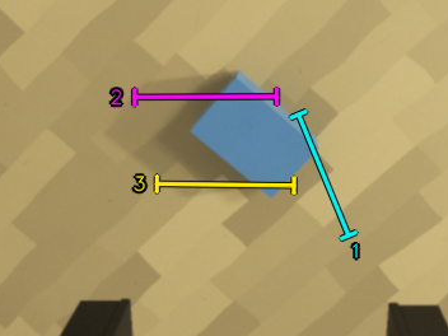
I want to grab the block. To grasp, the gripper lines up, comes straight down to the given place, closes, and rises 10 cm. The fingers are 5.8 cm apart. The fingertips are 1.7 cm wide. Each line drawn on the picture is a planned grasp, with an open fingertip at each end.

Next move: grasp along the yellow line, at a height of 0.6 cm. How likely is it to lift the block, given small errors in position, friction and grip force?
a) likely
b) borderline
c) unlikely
c
